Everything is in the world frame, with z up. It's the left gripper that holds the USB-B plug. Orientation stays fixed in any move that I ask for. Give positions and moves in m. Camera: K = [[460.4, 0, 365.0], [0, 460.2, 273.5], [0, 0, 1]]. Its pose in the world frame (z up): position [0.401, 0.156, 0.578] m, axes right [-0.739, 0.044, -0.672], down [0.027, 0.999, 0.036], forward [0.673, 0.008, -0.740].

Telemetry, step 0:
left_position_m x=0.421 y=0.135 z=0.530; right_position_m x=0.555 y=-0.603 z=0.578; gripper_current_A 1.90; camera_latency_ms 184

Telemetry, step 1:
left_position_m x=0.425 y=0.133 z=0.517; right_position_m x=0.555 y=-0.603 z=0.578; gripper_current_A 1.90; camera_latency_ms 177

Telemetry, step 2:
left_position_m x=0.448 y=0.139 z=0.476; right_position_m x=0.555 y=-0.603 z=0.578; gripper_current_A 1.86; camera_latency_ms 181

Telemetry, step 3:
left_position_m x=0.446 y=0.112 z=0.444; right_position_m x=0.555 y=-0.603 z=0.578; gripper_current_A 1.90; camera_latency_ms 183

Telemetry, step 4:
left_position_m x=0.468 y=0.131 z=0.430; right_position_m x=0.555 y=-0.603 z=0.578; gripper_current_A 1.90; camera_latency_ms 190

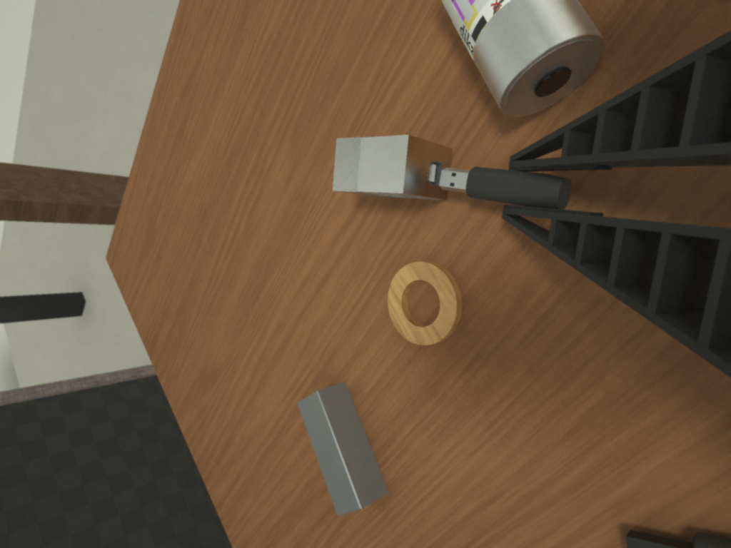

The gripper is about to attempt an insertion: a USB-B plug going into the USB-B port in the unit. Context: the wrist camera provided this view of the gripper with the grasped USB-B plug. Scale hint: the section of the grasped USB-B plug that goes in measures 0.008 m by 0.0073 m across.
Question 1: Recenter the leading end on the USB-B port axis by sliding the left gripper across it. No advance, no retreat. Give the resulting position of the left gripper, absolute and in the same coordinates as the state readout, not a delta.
x=0.468 y=0.129 z=0.427
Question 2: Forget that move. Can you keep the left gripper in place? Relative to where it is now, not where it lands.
x=0.000 y=0.000 z=0.000
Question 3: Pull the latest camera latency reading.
190 ms
